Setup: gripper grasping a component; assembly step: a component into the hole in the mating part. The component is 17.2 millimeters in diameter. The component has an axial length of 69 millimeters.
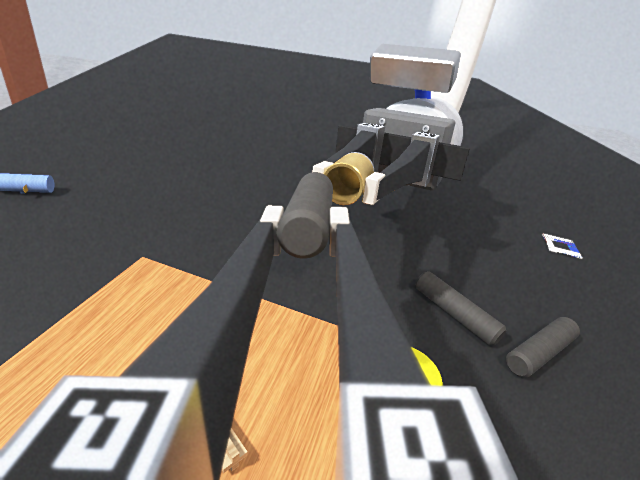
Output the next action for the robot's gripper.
Swing the component's tail end 15° left and 3° down in the image, pivoting on its tip. Shift the component 10.9 mm right. Then guide it straight in.

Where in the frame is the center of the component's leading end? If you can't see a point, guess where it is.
[315, 188]

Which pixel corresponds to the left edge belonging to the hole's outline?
[324, 183]

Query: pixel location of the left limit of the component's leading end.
[302, 188]

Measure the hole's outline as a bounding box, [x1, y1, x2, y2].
[324, 166, 360, 202]

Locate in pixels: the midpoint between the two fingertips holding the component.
[306, 223]

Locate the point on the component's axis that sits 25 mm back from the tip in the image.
[312, 201]

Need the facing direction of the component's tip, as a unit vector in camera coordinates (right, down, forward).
[0.06, -0.35, 0.93]

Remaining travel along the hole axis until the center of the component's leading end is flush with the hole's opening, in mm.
9.7 mm

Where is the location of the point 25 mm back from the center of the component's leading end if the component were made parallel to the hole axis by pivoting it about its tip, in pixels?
[297, 203]

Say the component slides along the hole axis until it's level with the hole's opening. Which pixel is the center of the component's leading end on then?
[321, 183]

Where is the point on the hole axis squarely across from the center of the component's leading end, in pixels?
[336, 189]
